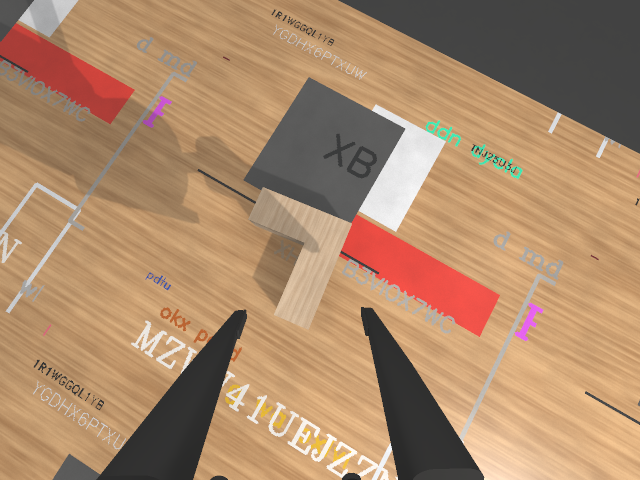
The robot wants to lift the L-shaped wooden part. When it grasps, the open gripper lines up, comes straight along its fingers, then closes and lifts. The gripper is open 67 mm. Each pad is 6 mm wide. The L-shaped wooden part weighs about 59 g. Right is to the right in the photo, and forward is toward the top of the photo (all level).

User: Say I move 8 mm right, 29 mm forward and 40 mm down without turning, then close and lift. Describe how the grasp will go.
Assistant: It slips out of the fingers as they lift.

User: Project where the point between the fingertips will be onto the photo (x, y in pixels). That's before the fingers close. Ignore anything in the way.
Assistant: (318, 266)

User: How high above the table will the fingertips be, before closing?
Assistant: 28 mm

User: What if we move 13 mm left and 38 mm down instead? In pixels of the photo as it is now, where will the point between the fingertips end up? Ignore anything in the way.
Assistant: (288, 306)

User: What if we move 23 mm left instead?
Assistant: (264, 312)

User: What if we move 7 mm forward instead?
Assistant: (303, 300)

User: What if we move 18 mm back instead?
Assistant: (303, 344)
